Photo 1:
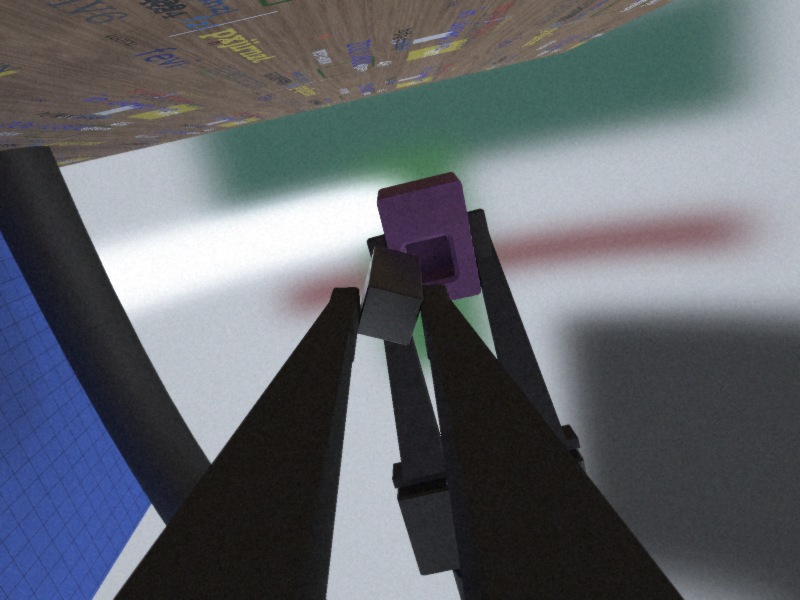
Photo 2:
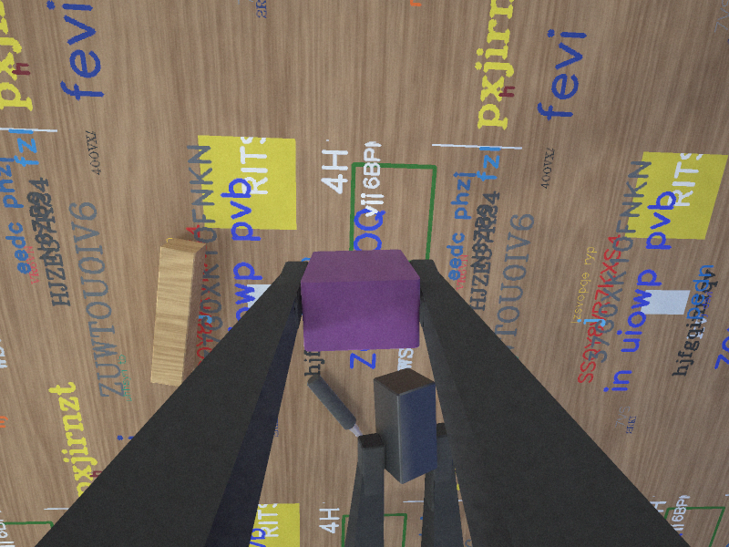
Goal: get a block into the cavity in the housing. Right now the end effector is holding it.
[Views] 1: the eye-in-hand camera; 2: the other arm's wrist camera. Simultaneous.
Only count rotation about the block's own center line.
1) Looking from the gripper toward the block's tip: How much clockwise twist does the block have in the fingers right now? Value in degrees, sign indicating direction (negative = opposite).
16.5
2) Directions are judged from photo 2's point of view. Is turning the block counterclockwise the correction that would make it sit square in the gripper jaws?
no
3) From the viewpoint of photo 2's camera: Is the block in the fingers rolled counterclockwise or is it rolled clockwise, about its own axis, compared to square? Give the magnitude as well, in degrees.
16.5 degrees counterclockwise
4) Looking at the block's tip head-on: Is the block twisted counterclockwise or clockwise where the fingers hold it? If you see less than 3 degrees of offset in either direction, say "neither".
counterclockwise
